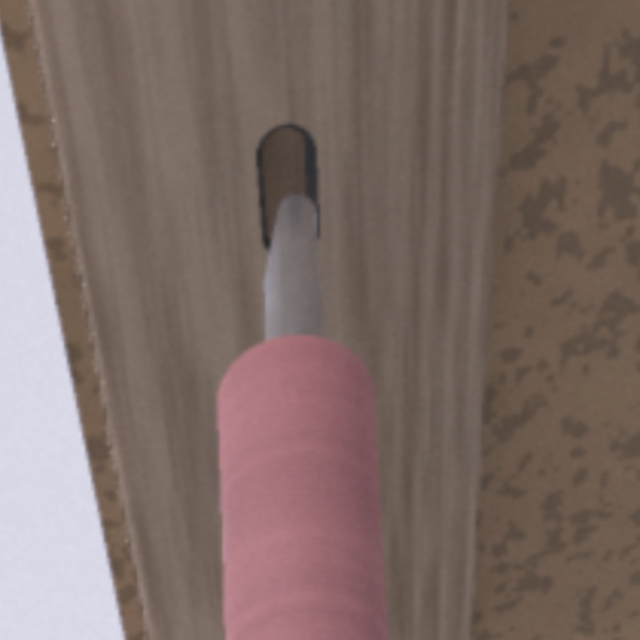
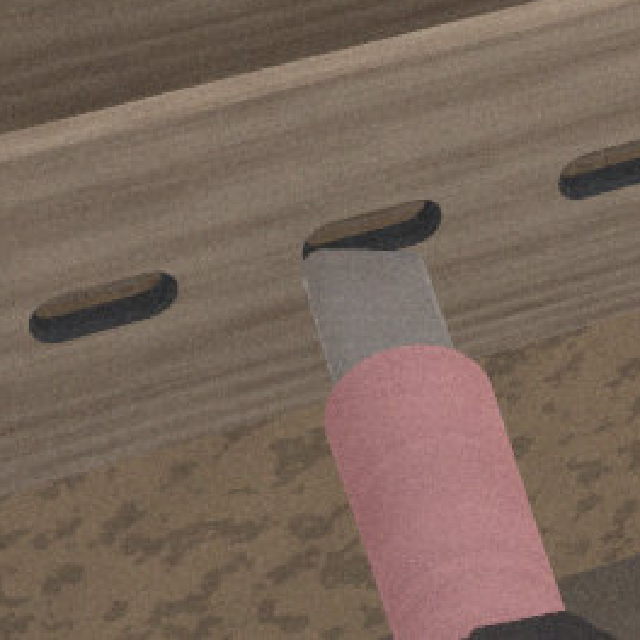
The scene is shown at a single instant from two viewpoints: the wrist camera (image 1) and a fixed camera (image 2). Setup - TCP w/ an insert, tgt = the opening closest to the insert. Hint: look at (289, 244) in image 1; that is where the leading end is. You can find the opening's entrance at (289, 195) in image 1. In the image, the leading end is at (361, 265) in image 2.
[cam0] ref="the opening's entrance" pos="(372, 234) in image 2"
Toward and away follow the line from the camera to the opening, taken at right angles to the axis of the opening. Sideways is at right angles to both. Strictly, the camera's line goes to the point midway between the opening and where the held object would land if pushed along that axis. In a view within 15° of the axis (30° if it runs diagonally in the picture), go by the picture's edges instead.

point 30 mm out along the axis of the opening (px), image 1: (392, 396)
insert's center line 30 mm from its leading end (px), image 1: (301, 525)
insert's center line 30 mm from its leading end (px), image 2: (444, 517)
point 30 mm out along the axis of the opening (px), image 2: (521, 524)
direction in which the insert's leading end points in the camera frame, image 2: [-0.24, -0.46, 0.85]
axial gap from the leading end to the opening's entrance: 4 mm
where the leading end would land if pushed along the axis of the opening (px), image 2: (345, 232)
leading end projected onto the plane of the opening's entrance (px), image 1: (279, 223)
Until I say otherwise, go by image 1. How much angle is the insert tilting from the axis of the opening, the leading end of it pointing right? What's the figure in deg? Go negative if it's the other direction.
14
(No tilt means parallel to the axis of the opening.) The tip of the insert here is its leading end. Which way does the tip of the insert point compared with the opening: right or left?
Right
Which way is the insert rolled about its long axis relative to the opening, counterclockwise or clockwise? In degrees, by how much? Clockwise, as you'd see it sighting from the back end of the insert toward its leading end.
clockwise, 12 degrees
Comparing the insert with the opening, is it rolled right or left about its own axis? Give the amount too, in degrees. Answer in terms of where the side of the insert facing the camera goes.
right, 12 degrees
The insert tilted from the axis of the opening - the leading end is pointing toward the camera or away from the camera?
toward
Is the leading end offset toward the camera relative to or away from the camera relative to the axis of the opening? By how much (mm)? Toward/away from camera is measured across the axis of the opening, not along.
away, 2 mm
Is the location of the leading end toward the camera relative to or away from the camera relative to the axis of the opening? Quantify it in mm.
away, 2 mm
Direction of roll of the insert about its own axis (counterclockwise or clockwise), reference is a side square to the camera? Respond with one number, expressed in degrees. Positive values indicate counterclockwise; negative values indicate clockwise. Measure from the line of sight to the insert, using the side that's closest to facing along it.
-12
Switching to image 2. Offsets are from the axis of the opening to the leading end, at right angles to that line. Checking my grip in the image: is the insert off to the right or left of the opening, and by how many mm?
Left, 2 mm
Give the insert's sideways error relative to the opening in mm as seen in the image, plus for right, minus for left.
-2 mm
